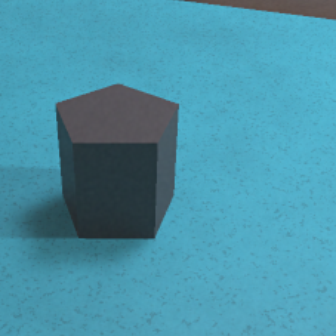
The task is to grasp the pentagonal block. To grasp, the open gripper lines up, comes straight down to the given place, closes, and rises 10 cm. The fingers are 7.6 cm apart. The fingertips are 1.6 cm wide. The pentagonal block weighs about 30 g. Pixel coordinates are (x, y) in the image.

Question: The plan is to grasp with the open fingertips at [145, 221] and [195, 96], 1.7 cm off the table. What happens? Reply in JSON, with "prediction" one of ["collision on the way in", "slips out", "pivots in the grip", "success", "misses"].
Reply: {"prediction": "success"}
